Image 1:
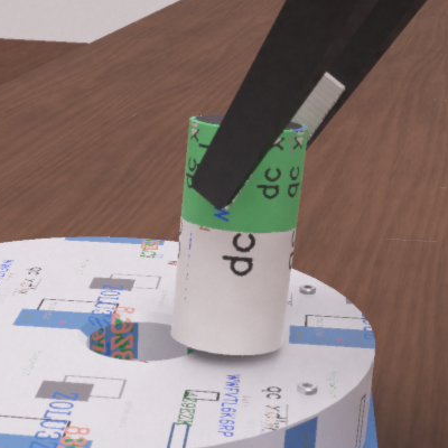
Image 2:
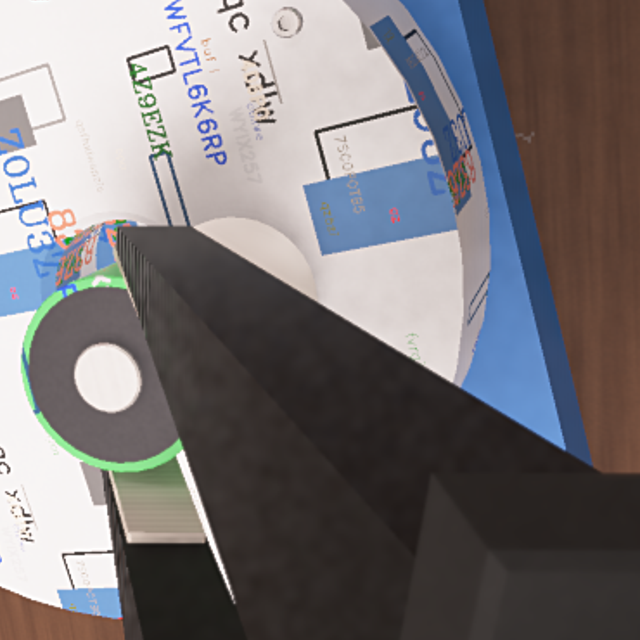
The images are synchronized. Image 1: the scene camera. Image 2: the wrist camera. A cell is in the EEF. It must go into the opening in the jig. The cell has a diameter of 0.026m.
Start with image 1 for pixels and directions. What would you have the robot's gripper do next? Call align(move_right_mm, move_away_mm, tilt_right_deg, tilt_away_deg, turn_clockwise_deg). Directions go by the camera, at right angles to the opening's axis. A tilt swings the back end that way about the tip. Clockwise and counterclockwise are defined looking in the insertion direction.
align(-19.9, 4.5, -3, -6, 0)
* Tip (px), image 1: (226, 339)
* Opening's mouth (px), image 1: (141, 335)
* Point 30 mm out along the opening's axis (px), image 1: (144, 213)
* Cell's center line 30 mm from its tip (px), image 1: (239, 211)
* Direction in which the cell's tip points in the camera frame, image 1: [-0.06, 0.94, 0.33]
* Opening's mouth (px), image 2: (121, 298)
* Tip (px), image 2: (234, 297)
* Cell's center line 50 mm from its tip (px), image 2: (110, 376)
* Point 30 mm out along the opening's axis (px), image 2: (42, 361)
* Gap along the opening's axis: 1.6 mm
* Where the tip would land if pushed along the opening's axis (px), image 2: (238, 294)
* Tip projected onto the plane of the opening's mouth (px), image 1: (225, 345)
